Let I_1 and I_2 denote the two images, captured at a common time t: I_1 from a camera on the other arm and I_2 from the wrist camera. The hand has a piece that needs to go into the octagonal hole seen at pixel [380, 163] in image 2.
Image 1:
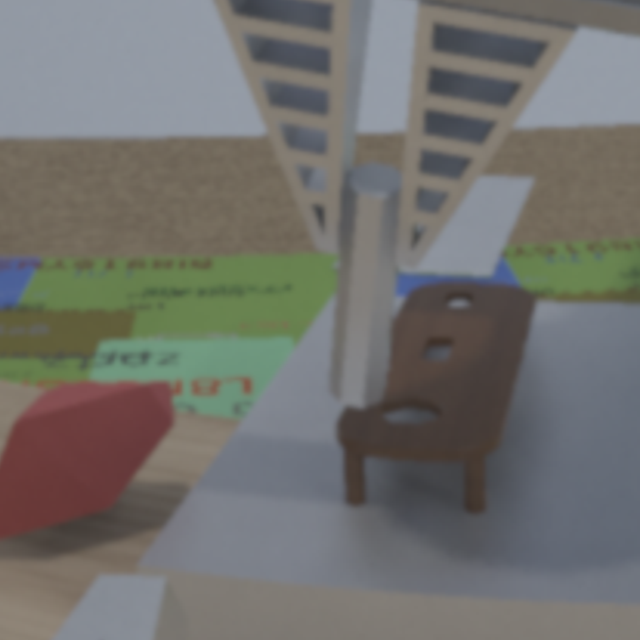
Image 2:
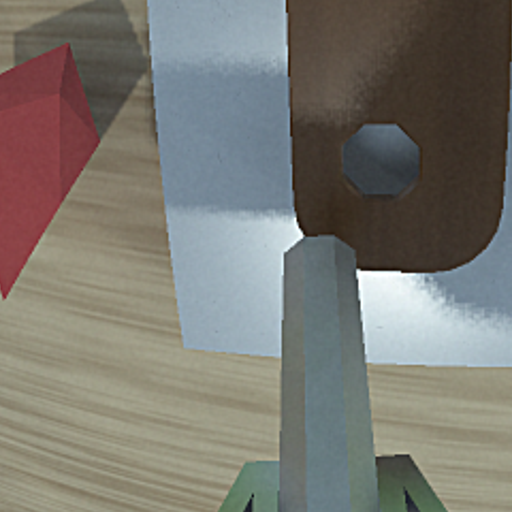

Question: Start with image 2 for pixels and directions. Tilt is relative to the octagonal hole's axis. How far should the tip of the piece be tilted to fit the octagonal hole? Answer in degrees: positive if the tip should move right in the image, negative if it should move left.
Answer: +13.5°
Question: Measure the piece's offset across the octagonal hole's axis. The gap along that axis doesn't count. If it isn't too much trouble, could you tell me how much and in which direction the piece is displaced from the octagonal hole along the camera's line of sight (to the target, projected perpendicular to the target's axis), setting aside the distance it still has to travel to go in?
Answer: 16 mm away from the camera
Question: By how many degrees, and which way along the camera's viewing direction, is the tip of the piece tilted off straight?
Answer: 14.9° toward the camera
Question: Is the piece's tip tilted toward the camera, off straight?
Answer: Yes.
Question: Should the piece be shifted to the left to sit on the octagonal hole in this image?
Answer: No
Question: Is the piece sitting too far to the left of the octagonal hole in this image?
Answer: Yes
